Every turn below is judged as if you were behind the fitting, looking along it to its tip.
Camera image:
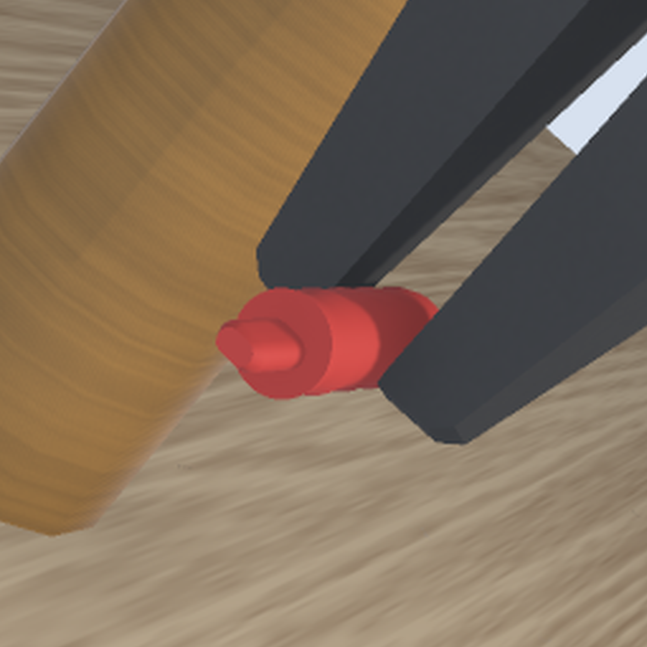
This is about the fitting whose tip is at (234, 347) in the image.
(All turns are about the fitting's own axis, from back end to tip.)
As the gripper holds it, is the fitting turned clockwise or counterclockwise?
counterclockwise
